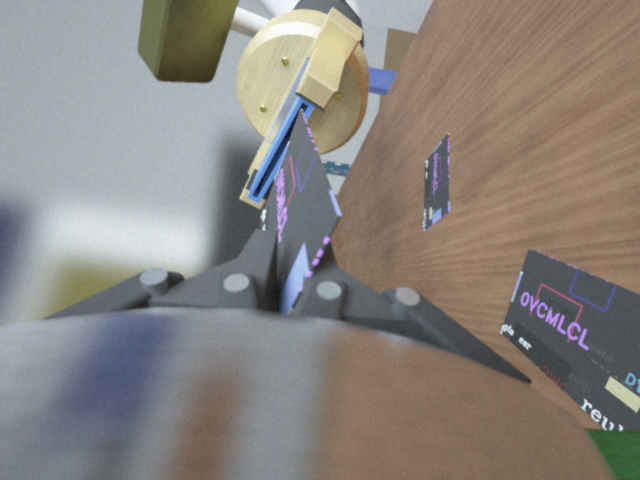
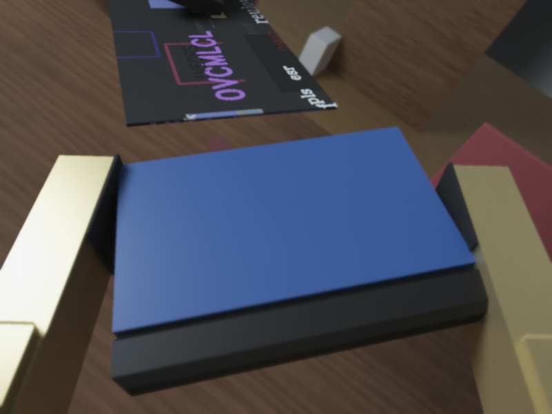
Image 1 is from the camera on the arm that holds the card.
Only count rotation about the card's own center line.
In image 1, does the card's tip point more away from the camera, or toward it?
away
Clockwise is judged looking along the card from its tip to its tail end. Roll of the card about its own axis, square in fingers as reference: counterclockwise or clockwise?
counterclockwise
